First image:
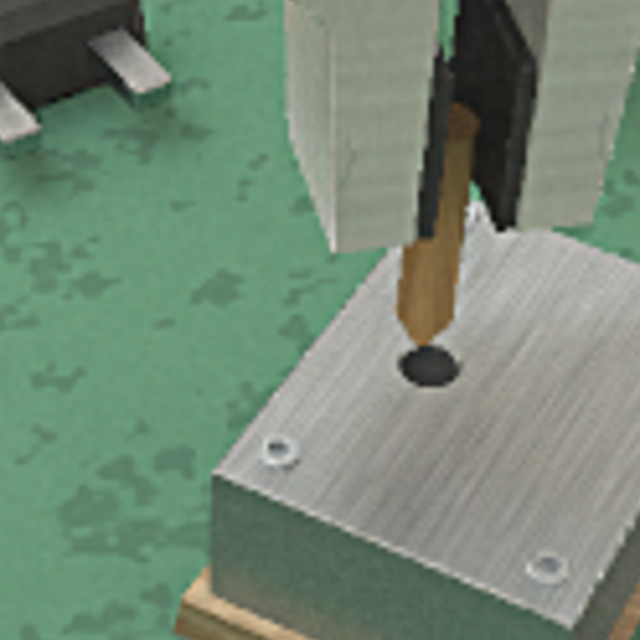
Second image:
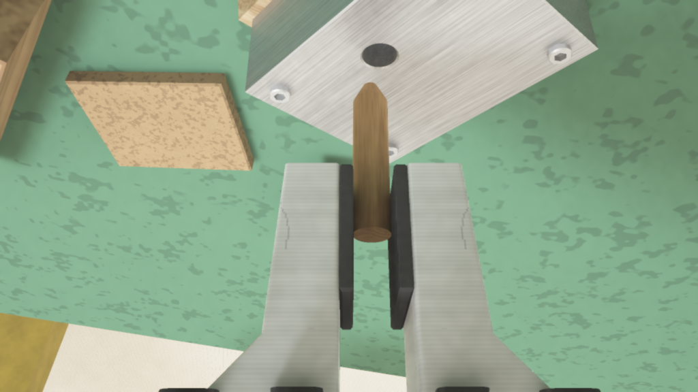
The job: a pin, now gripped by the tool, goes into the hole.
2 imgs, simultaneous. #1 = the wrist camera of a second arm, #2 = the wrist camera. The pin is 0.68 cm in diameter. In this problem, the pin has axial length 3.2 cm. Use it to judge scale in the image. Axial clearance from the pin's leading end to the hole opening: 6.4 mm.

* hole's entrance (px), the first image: [429, 364]
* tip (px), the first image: [421, 337]
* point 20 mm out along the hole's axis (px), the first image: [445, 239]
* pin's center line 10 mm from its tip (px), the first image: [429, 275]
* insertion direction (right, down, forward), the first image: [-0.10, 0.68, 0.73]
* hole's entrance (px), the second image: [379, 56]
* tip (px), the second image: [370, 86]
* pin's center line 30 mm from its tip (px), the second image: [371, 222]
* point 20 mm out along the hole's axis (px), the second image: [382, 139]
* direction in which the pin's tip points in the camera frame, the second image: [0.01, -0.88, 0.47]
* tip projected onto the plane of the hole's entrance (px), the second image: [369, 61]
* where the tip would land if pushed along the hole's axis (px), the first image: [416, 376]

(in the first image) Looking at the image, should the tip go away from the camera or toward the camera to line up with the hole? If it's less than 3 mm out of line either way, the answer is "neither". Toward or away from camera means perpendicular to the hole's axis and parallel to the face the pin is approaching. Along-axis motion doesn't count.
neither

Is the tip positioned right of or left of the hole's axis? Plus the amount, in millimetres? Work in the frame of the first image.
left, 1.3 mm

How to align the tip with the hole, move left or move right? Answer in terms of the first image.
right

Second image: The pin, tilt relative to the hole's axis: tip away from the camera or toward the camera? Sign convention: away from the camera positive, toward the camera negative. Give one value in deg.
-1
